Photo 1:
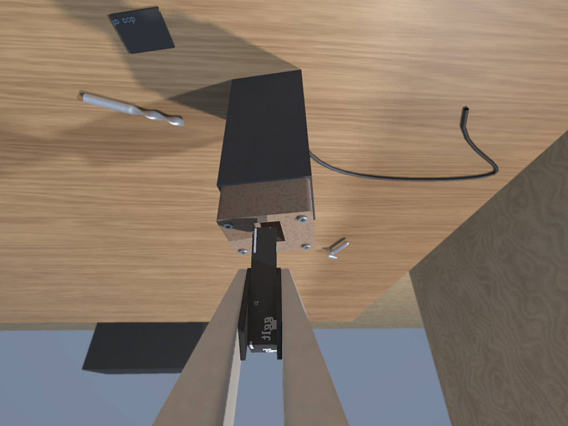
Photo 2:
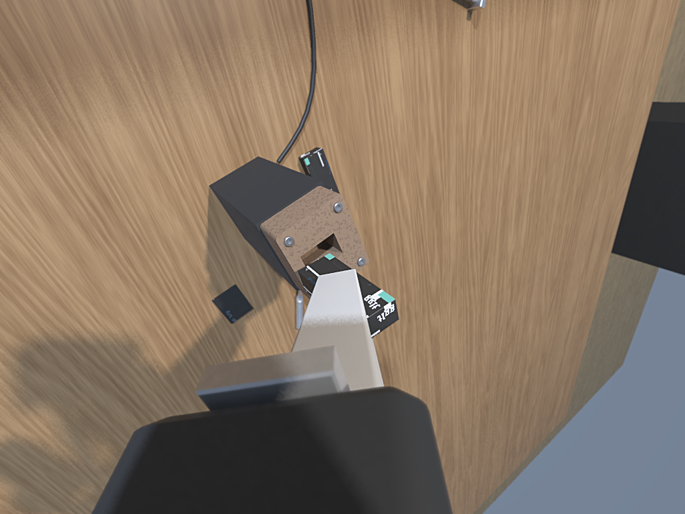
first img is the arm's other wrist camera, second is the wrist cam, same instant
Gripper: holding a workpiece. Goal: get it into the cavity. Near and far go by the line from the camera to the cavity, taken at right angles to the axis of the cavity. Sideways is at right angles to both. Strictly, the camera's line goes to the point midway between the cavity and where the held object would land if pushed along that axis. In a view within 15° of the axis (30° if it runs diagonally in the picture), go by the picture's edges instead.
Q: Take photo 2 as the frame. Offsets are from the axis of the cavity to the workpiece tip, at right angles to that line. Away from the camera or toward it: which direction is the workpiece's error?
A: Toward the camera.

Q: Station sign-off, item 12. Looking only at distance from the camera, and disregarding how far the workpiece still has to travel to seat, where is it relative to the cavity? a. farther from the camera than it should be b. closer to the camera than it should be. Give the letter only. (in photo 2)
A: b

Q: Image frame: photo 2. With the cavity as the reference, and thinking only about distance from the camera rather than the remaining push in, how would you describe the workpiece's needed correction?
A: Further from the camera

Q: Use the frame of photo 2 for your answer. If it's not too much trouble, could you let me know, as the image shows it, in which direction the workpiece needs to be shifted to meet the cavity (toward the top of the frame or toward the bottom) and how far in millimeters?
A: Toward the top of the frame, 8 mm

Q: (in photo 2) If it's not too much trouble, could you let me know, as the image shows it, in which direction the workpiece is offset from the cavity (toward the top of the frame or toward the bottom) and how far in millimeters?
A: Toward the bottom of the frame, 8 mm

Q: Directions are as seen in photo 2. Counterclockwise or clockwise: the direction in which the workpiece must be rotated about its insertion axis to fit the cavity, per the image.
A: counterclockwise
